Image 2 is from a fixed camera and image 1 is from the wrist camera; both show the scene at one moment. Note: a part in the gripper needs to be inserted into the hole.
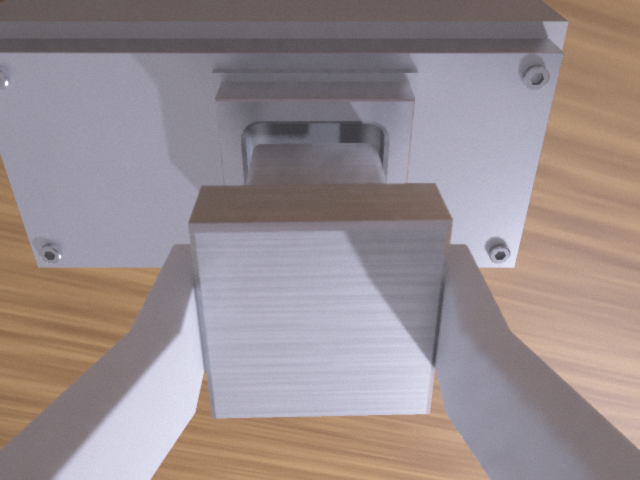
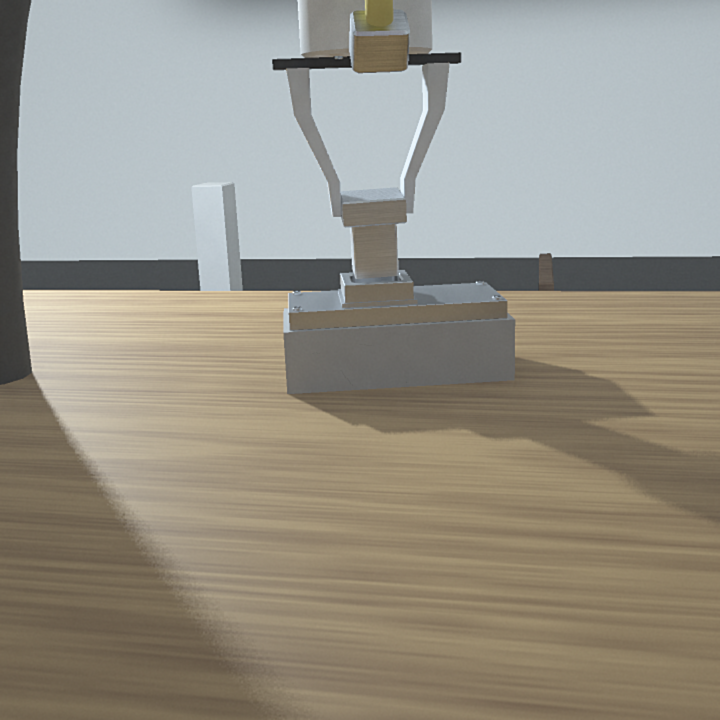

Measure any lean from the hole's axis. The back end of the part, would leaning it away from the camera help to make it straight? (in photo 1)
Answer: Yes

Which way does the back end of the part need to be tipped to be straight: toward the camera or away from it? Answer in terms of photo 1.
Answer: The back end needs to be tipped away from the camera.

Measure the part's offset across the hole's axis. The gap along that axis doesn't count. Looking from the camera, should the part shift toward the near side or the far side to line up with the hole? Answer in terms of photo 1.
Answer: Near side

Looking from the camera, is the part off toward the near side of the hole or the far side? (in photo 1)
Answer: Far side
